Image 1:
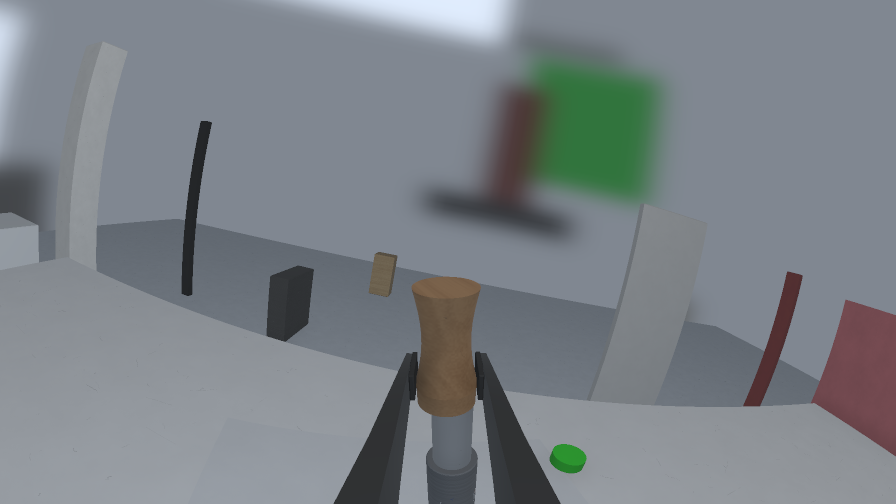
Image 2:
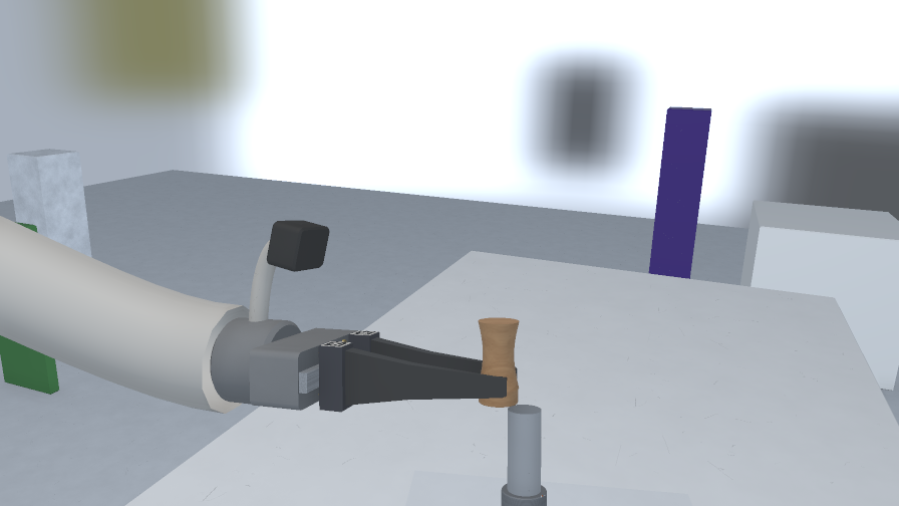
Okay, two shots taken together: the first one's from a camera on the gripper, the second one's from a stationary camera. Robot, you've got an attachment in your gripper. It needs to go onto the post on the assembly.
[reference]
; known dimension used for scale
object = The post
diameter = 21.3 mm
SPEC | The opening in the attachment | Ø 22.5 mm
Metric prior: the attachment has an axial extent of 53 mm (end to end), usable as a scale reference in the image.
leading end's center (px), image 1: [446, 399]
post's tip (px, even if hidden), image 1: [452, 382]
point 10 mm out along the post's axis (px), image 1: [452, 364]
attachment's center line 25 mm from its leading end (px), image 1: [446, 350]
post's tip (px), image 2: [524, 409]
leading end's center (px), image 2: [498, 401]
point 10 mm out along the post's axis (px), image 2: [524, 393]
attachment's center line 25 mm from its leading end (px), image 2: [498, 363]
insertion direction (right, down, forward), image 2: [0.00, 1.00, 0.05]
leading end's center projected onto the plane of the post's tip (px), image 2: [498, 405]
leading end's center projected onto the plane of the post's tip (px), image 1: [446, 404]
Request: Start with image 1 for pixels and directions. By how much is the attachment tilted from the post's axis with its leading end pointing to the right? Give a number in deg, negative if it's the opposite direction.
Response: 0
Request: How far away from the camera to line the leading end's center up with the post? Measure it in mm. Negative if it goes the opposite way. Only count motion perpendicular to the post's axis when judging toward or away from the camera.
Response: 17.9
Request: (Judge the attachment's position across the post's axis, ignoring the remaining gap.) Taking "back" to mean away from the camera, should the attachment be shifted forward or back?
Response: back
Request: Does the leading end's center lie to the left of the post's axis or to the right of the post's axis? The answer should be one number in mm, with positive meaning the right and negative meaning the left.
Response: -2.7
